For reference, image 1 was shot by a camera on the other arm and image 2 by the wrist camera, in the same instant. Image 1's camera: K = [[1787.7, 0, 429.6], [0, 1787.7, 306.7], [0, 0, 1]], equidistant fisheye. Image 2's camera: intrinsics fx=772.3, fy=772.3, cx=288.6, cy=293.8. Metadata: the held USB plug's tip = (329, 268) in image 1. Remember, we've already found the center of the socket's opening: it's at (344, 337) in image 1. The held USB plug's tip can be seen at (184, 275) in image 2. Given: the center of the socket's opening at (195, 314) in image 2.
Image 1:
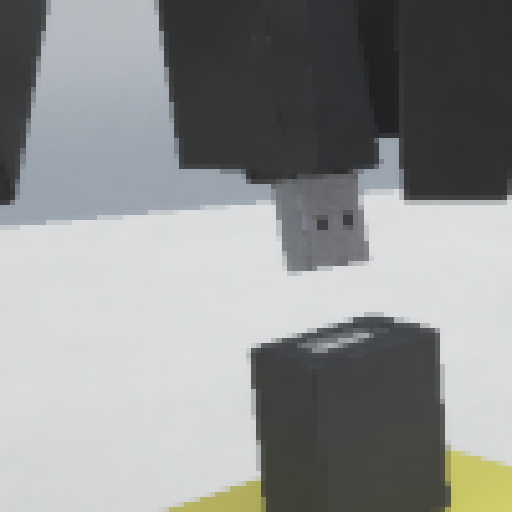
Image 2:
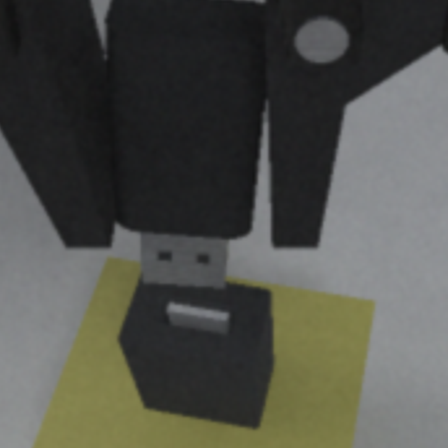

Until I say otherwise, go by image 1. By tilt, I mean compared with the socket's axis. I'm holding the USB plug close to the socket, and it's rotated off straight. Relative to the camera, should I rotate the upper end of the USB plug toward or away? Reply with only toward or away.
toward

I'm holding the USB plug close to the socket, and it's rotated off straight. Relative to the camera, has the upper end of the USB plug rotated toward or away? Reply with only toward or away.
away

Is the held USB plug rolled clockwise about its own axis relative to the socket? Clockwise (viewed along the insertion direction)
no

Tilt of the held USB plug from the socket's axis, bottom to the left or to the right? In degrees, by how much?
right, 5°

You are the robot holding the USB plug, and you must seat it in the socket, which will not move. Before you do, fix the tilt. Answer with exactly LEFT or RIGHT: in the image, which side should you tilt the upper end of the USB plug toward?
RIGHT
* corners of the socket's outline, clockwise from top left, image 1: (294, 345), (368, 324), (393, 330), (319, 351)
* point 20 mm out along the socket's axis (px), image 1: (332, 186)
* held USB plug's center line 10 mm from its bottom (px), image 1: (316, 191)
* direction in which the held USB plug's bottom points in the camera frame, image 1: [0.16, 0.99, 0.03]
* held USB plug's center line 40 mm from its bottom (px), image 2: (191, 15)
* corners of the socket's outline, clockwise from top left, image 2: (161, 293), (239, 307), (231, 335), (152, 321)
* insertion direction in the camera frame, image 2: [0.00, 0.53, 0.85]
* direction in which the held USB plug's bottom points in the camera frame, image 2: [-0.11, 0.69, 0.71]
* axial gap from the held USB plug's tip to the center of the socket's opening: 9.4 mm
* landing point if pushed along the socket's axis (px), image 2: (191, 308)
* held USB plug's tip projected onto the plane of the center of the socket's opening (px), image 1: (334, 338)

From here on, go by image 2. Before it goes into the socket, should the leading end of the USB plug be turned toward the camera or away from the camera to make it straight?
away
